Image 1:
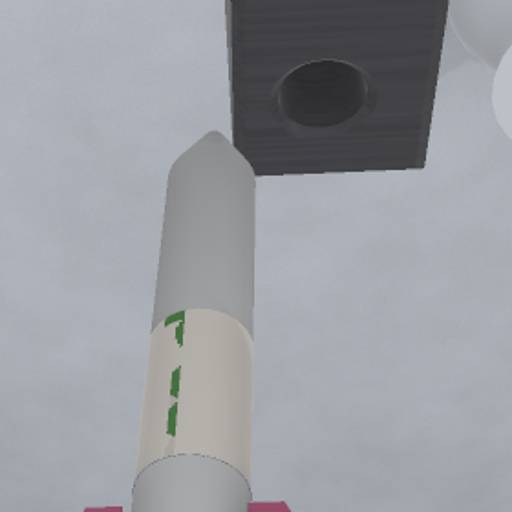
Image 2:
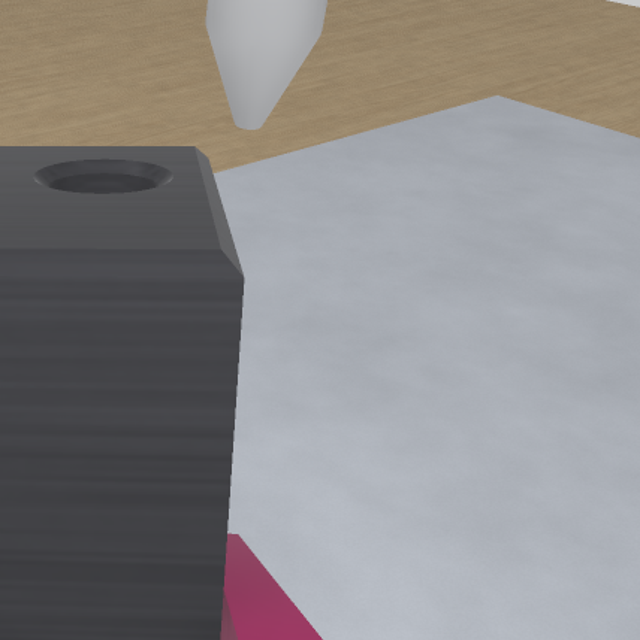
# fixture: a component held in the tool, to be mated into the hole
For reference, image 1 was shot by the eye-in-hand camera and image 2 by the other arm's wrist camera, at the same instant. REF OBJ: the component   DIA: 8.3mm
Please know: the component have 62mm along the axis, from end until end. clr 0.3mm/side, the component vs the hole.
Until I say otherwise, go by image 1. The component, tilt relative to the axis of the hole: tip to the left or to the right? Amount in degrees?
Right, 3°

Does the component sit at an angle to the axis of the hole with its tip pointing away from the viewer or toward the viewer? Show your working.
If it were straight, the component would be seen about 44° from end-on
It's seen about 32° from end-on
Its back end leans 44 - 32 = 12° toward the viewer, so its tip points away from the viewer
=> Away
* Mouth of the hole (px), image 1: [323, 101]
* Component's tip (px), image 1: [214, 139]
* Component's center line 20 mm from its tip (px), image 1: [206, 264]
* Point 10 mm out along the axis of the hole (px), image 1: [332, 173]
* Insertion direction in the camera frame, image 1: [0.00, -0.78, 0.62]
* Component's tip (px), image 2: [248, 124]
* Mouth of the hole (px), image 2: [103, 175]
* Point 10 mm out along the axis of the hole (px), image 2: [103, 40]
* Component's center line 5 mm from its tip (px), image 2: [258, 59]
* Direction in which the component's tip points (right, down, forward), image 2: [-0.03, 0.79, 0.61]
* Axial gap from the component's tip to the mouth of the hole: 3.7 mm
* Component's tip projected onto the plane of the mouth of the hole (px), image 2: [245, 172]
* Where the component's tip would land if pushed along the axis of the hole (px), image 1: [213, 113]
